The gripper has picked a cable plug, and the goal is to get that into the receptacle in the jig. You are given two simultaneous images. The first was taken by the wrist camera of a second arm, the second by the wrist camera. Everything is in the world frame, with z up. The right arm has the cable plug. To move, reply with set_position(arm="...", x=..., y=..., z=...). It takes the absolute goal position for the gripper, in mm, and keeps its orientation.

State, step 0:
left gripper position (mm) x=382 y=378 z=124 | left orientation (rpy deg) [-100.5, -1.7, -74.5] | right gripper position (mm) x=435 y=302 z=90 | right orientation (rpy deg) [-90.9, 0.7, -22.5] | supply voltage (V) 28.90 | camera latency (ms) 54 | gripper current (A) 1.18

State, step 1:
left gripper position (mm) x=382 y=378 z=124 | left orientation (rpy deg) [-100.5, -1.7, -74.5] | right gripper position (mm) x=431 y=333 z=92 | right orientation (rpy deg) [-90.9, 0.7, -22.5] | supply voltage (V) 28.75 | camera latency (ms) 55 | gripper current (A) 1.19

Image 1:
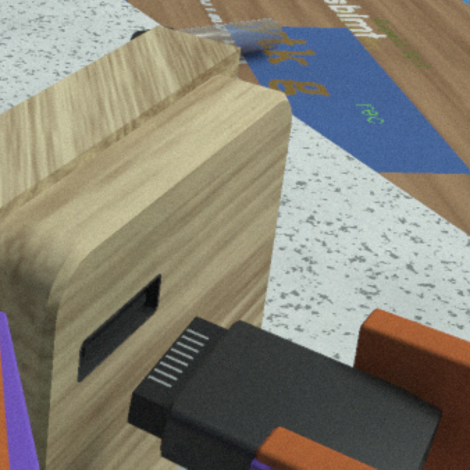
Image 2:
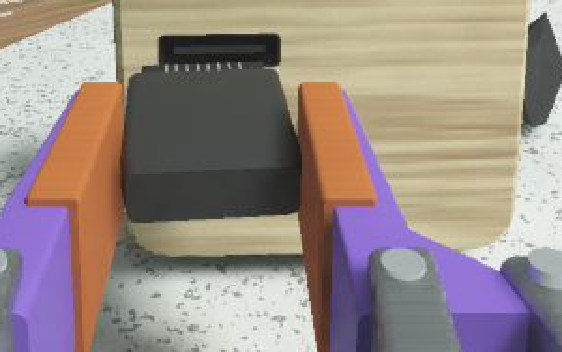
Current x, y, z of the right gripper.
x=431 y=333 z=92
